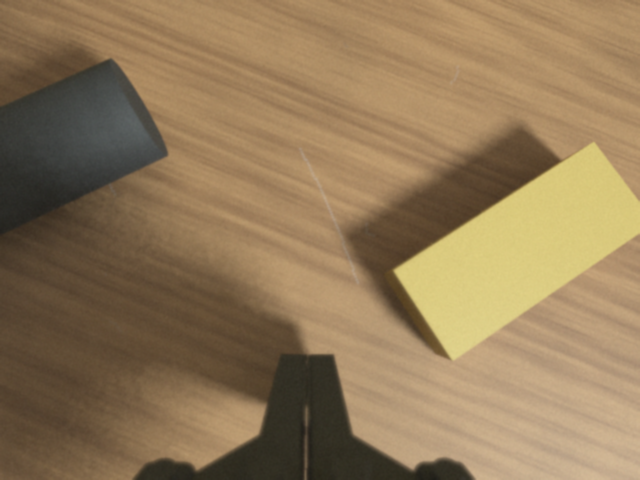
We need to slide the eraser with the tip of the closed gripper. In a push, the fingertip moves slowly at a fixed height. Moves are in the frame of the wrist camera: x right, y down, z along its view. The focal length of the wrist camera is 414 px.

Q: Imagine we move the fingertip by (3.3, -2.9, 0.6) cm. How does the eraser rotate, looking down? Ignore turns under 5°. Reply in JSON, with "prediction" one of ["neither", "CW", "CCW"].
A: {"prediction": "CW"}

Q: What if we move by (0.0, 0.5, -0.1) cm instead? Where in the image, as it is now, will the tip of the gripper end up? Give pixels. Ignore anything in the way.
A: (306, 407)

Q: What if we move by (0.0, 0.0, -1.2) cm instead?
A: (304, 406)

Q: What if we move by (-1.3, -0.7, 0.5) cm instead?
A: (254, 348)

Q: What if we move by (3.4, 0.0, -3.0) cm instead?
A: (509, 449)

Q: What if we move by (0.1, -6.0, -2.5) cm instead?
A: (305, 91)
